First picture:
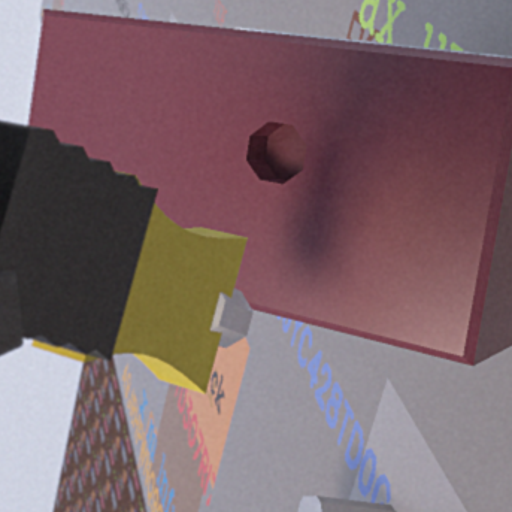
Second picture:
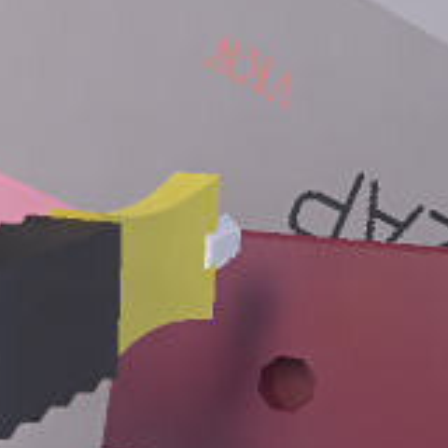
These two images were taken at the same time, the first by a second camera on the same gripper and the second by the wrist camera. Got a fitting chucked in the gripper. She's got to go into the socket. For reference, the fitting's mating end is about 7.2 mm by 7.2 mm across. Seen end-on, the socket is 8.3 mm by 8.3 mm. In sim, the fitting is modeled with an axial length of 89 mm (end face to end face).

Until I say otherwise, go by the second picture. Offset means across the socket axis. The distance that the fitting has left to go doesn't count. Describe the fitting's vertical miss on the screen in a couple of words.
Too far up

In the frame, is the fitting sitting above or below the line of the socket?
Above

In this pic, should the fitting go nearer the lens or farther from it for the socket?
Nearer

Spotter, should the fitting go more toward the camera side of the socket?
Yes

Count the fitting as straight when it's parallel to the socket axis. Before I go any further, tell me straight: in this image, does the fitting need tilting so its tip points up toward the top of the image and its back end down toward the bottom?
No

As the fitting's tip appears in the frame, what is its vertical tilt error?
Tip tilted up

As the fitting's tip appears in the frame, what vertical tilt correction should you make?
Tip tilted down
